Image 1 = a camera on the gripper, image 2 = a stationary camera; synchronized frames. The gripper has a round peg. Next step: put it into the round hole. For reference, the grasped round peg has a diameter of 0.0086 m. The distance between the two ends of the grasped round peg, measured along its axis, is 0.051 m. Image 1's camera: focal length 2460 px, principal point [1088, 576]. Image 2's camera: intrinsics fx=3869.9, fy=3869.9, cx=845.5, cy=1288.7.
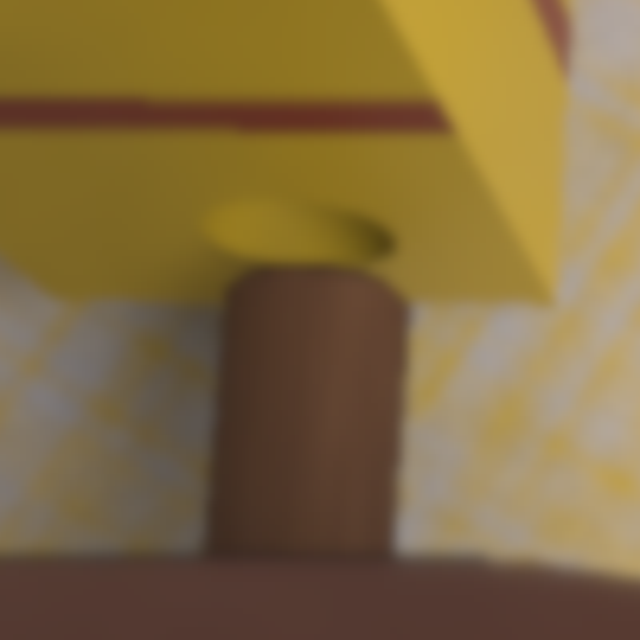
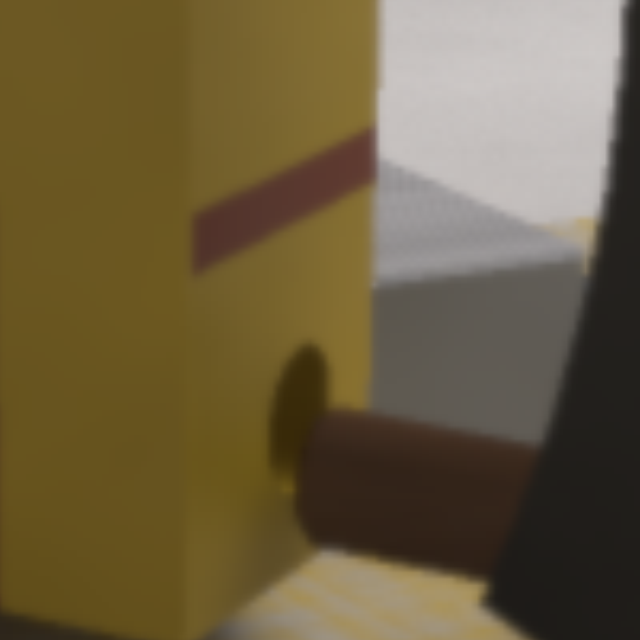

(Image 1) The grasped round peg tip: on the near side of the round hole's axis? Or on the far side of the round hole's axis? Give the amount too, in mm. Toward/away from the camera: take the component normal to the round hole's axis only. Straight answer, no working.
far side, 3 mm
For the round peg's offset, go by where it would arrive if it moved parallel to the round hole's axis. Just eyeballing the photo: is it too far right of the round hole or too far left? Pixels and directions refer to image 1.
It's too far right.
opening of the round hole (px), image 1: [300, 235]
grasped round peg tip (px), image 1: [320, 287]
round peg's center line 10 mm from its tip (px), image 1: [304, 489]
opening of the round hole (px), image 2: [299, 417]
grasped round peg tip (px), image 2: [319, 475]
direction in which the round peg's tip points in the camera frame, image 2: [-0.95, -0.23, 0.22]
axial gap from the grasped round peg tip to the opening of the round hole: 1 mm
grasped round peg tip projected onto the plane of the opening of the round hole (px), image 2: [299, 471]
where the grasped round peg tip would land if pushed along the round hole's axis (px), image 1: [322, 260]
